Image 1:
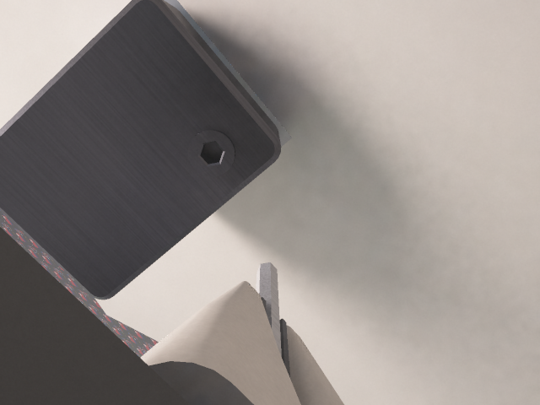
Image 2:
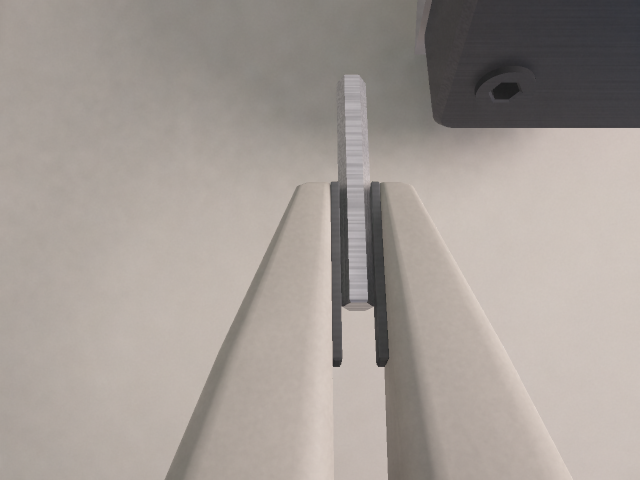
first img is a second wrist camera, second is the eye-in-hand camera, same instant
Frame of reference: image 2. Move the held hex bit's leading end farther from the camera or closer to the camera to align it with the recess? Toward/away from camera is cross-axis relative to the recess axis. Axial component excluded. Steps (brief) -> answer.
Image 2: leading end at (350,82), recess at (505,92)
Image 1: leading end at (266,270), recess at (211,153)
Let g be the gap along the axis, d the offset away from image 2's camera, and s the offset to the right in image 2
s ≈ -28.4 mm
In image 2 it looks -8.7 mm out along the axis: 0.78 g + 0.61 d + 0.09 s = -8.7
In image 1 it looks 17.7 mm out along the axis: 0.21 g - 0.98 d - 0.03 s = 17.7
Solving: g = 4.8 mm, d = -16.2 mm
=> Farther
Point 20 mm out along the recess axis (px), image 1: (200,170)
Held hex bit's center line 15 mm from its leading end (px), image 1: (266,298)
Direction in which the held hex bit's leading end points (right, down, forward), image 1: [-0.01, -0.28, 0.96]
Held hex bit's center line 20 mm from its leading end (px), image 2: (353,175)
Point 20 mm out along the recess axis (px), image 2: (521,177)
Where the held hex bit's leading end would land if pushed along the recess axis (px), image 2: (350,62)
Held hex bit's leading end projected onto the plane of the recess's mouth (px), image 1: (266,263)

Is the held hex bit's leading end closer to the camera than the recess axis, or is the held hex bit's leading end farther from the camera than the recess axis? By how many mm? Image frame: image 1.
26.4 mm farther

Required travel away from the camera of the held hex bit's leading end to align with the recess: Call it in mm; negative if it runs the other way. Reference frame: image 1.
-26.4
